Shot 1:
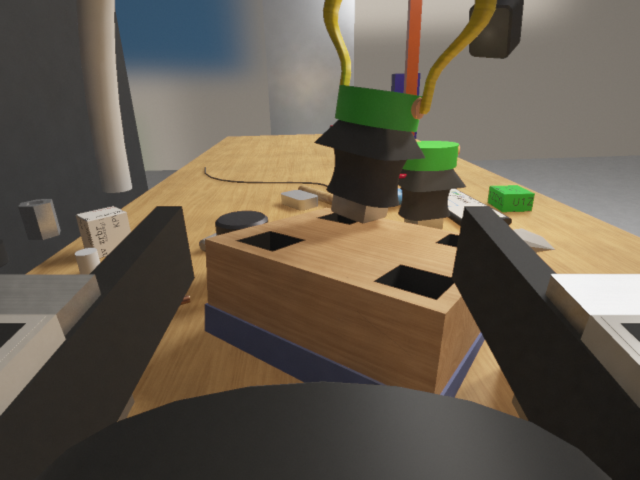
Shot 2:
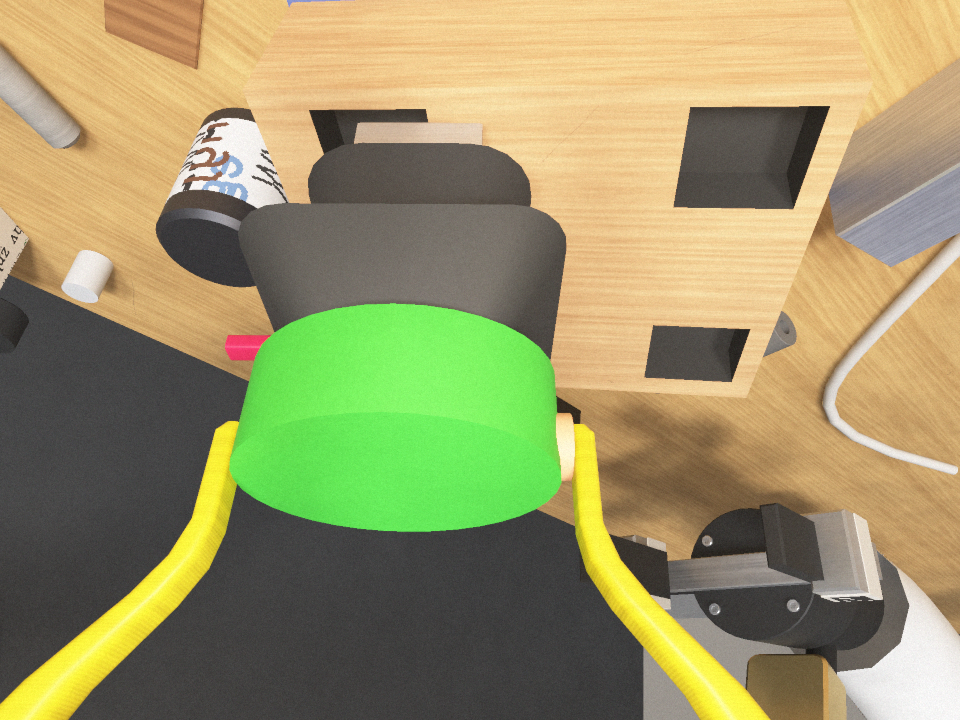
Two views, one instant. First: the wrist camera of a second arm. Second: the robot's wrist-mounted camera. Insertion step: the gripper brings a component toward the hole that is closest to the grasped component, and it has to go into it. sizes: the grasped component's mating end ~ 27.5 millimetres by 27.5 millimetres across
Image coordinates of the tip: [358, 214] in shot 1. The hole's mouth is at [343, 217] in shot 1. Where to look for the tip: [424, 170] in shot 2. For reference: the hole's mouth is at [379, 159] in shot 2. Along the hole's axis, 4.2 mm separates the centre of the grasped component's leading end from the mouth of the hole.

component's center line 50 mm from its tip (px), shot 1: [371, 141]
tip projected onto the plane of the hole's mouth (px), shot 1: [358, 220]
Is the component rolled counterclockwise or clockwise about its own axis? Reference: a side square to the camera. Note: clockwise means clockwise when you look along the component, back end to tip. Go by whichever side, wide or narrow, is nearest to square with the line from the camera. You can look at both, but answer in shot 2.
counterclockwise
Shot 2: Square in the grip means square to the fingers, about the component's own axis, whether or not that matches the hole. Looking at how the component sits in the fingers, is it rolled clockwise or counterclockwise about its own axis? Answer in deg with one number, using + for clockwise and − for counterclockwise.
0
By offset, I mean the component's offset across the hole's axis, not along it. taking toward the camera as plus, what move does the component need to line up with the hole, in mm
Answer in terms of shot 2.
-5.2 mm
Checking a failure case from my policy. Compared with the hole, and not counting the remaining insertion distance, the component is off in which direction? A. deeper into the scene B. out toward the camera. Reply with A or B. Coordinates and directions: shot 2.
B
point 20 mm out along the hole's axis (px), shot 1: [344, 189]
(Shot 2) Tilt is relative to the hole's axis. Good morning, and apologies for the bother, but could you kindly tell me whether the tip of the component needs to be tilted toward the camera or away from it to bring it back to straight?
Toward
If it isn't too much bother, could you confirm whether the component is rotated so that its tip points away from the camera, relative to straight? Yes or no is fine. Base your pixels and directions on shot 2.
Yes
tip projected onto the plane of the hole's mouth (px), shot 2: [427, 158]
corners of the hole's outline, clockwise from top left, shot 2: [308, 109], [425, 109], [443, 204], [340, 202]
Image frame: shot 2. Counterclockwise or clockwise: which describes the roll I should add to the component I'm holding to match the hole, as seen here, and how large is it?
Counterclockwise, 6°.
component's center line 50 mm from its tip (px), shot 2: [409, 336]
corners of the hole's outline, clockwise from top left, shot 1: [315, 217], [337, 211], [370, 217], [349, 225]
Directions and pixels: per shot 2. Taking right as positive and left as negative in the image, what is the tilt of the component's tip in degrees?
-7°
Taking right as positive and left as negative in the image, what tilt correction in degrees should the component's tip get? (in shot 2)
7°
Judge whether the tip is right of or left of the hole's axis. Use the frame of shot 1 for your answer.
right
